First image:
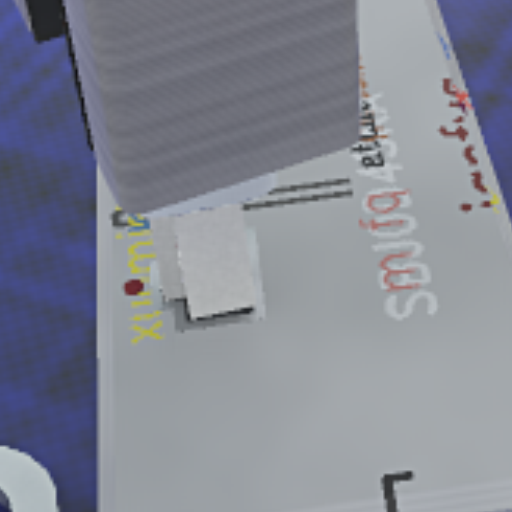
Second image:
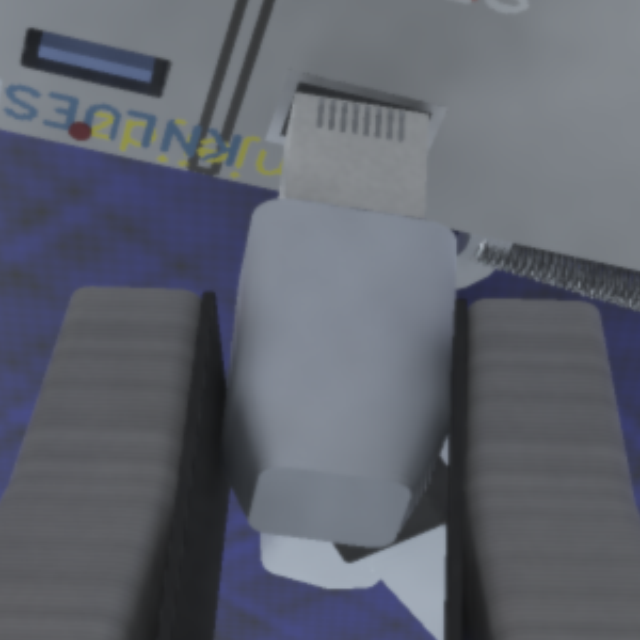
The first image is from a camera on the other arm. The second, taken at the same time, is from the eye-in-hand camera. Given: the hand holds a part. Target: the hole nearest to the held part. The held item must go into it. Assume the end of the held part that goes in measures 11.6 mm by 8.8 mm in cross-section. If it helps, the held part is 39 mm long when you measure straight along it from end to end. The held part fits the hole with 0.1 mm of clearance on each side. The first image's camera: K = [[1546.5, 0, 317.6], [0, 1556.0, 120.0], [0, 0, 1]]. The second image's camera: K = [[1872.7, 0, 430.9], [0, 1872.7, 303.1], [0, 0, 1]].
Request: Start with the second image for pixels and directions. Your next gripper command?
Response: Roll the part 5° clockwise, as seen from its back end. Then guide it straight in.
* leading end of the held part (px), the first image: (214,275)
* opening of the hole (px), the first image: (216,277)
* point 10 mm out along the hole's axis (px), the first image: (204,201)
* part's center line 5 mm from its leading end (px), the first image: (208,238)
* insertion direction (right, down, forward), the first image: [0.08, 0.80, 0.60]
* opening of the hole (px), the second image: (355,123)
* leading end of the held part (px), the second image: (355,127)
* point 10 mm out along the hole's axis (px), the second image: (349,209)
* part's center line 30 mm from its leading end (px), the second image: (335,408)
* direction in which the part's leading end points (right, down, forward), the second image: [0.03, -0.78, 0.62]
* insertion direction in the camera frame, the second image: [0.02, -0.78, 0.63]
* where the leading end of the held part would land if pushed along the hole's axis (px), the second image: (356,124)
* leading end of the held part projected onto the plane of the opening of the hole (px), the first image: (215,278)
